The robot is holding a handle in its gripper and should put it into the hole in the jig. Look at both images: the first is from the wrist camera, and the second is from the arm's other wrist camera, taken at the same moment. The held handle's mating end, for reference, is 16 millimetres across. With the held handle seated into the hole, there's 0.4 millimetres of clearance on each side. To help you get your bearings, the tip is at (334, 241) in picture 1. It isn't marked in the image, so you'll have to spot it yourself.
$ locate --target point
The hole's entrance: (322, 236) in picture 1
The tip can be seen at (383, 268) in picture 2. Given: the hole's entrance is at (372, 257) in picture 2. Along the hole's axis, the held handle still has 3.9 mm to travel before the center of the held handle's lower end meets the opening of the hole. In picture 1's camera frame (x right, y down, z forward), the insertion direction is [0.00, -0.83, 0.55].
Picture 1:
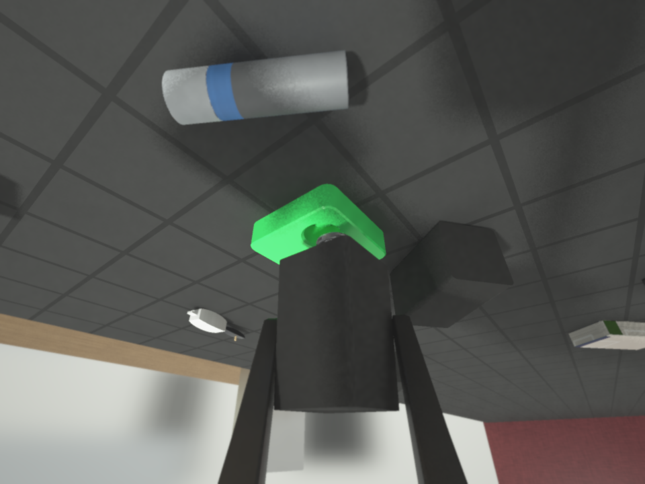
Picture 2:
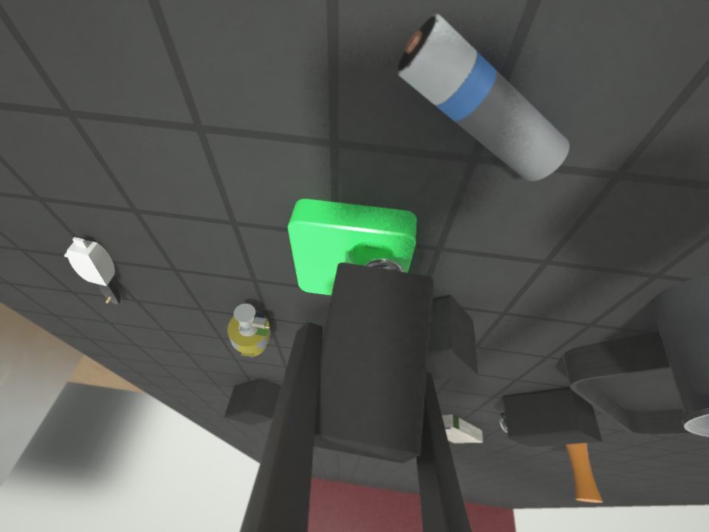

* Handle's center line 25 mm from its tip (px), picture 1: (335, 295)
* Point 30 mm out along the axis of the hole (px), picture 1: (322, 298)
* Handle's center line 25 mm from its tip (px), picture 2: (376, 325)
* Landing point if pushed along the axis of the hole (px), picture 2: (384, 261)
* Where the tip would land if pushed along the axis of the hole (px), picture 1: (334, 233)

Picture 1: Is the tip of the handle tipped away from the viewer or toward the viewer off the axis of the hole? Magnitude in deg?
3° toward

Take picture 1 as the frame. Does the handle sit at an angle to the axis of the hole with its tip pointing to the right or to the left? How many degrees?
0°

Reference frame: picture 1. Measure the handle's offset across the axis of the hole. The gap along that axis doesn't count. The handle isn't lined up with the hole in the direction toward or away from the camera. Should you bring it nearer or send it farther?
Farther

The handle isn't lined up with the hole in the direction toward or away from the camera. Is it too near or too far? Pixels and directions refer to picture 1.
Too near

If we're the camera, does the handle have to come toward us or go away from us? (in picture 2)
toward us

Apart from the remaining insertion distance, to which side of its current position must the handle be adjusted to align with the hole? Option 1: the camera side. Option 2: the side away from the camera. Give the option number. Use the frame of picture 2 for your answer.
1

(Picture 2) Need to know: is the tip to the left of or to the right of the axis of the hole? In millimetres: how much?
5.3 mm right

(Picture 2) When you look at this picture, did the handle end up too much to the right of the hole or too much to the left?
right

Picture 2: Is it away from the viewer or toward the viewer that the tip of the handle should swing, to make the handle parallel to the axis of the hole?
Away

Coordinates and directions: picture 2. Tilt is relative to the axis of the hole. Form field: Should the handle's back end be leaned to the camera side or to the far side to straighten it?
The back end should be leaned 2° to the camera side.
